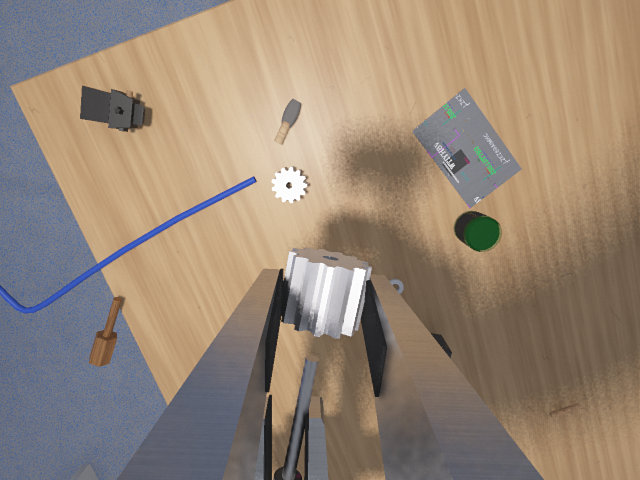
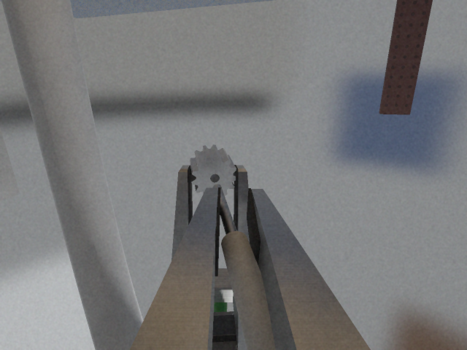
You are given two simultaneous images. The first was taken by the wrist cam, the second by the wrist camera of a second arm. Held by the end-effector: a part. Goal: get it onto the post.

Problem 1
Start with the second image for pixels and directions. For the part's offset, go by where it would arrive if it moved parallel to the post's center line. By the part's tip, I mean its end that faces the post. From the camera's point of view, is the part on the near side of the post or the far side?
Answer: The far side.
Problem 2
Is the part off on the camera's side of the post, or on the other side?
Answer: the other side
